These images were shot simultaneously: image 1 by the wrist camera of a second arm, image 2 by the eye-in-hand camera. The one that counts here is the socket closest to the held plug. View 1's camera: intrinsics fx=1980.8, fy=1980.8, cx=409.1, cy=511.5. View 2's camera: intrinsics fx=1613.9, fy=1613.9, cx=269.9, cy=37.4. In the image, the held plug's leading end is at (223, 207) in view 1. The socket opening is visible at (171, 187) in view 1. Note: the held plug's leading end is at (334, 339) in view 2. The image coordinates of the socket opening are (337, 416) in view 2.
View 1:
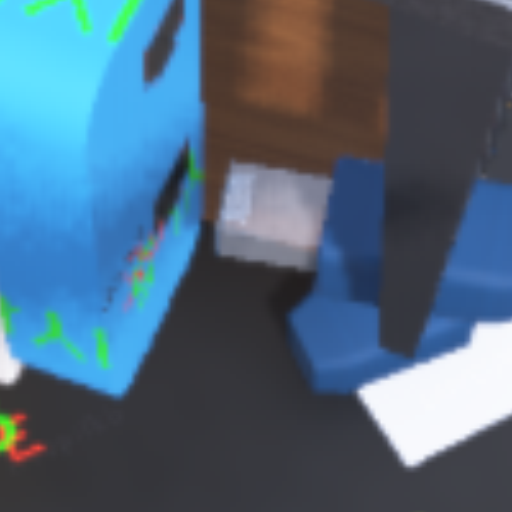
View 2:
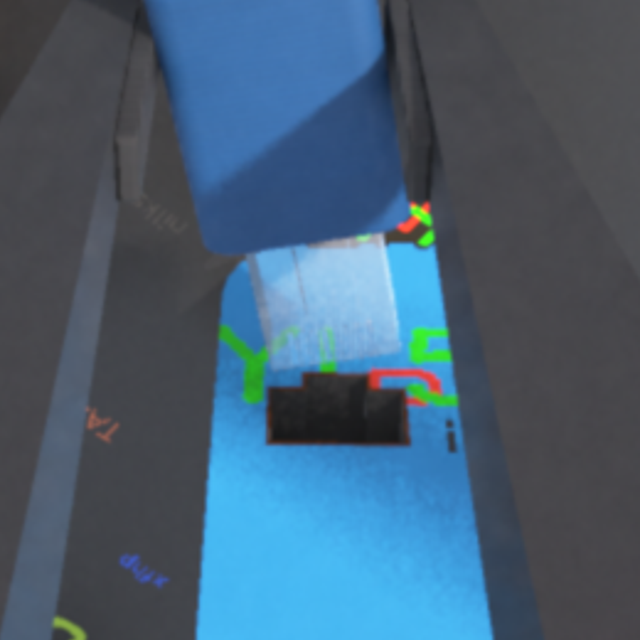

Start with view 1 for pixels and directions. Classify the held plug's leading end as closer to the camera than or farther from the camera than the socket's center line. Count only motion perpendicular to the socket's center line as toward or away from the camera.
Farther
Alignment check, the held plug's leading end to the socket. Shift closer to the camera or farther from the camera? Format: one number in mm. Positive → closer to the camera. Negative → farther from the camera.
1
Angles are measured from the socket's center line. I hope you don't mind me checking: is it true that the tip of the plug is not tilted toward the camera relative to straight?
No
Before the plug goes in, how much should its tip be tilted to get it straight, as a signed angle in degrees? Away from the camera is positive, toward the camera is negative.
+4.7°
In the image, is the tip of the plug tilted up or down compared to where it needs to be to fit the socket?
down
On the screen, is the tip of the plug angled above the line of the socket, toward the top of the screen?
No
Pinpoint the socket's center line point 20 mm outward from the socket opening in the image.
(302, 233)
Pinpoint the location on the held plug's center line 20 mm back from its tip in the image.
(360, 231)
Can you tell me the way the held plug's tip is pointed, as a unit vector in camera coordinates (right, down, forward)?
[-0.99, -0.17, 0.00]
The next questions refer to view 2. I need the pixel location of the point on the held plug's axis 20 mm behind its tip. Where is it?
(296, 154)
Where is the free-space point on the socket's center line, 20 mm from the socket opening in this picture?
(342, 234)
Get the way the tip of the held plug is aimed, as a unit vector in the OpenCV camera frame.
[0.18, 0.87, 0.45]
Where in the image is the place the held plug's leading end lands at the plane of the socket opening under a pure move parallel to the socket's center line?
(333, 407)
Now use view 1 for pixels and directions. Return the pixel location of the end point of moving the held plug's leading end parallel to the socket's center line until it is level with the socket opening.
(172, 190)
